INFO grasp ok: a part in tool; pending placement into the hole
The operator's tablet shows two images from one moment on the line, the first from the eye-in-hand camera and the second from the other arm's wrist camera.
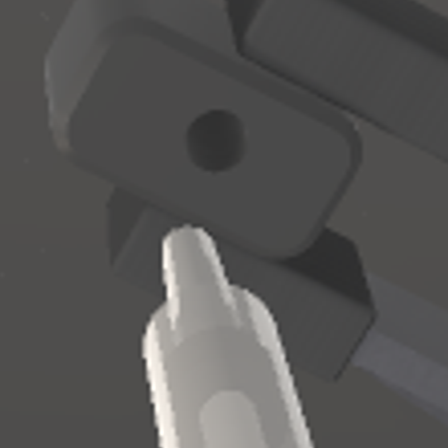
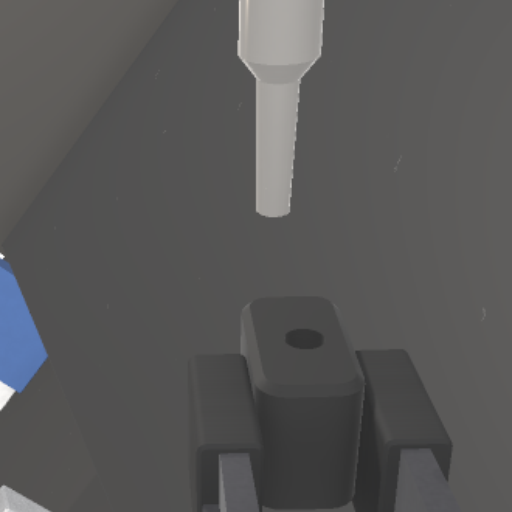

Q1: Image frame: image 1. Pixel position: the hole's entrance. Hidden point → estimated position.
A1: (216, 141)
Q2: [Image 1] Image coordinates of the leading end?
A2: (187, 251)
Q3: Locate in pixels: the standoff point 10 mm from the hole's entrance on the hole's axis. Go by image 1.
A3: (227, 177)
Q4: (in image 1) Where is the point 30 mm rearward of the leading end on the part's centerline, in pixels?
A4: (222, 391)
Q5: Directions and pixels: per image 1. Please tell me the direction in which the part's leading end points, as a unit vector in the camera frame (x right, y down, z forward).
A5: [0.03, -0.45, 0.89]
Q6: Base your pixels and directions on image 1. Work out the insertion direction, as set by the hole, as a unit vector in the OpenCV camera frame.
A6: [0.03, -0.45, 0.89]
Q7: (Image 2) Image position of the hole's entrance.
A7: (304, 338)
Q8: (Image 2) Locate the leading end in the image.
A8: (273, 210)
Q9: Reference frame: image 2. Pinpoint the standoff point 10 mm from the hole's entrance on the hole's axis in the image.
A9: (308, 275)
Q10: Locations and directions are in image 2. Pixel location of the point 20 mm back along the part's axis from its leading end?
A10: (279, 60)
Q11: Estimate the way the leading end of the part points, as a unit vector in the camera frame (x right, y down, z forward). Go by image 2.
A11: [0.05, 0.86, 0.51]
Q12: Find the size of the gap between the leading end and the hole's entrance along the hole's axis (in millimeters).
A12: 18.9 mm
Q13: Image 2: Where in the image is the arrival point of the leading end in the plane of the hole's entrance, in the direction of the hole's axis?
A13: (268, 332)
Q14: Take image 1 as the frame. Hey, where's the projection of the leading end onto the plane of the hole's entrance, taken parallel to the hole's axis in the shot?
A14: (170, 178)
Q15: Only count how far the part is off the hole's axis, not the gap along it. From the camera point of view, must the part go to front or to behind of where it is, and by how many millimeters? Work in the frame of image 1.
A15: To front, 2.1 mm
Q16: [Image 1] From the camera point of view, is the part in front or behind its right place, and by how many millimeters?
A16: Behind, 2.1 mm
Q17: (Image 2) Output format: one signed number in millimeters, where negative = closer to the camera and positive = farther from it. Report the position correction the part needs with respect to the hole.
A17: -1.2
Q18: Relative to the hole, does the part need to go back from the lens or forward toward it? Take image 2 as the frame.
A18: Forward toward the lens, 1.2 mm.
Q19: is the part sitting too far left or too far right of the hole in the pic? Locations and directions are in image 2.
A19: too far left
